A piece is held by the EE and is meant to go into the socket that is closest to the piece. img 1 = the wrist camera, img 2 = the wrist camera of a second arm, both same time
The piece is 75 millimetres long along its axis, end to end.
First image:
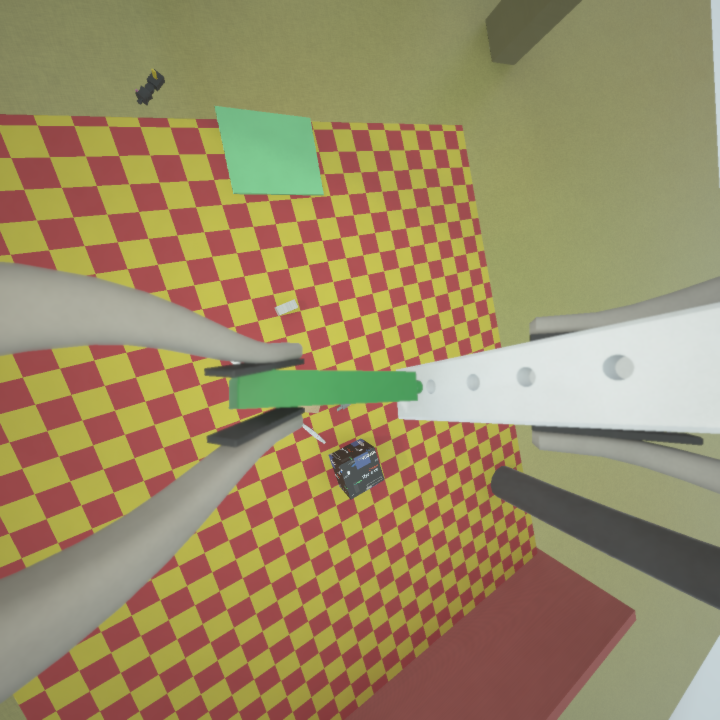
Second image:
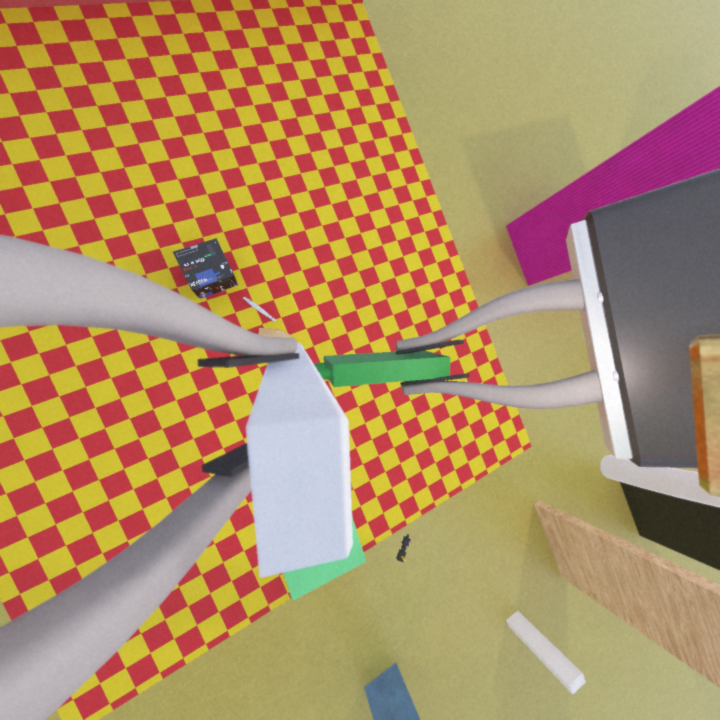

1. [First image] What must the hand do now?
It's lined up and straight, so push it straight in.
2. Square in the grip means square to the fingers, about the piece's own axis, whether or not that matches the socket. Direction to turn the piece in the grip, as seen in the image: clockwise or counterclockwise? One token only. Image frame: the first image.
clockwise
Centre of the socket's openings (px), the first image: (416,388)
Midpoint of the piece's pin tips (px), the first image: (405,388)
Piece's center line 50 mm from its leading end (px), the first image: (301,390)
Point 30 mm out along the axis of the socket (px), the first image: (360,389)
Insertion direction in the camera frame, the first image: [0.89, 0.03, 0.46]
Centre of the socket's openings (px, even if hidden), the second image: (304,371)
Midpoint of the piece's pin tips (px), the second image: (315,371)
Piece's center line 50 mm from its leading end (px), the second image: (398,365)
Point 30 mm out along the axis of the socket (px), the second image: (356,368)
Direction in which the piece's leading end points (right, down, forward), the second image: [-0.97, 0.06, -0.24]
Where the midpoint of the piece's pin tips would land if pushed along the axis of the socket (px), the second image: (304,371)
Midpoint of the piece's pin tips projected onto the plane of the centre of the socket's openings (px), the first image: (416,388)
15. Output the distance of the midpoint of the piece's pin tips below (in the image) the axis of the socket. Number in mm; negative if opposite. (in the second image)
0
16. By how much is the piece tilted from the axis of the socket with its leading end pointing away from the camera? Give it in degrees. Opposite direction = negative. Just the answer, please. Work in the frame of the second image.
0
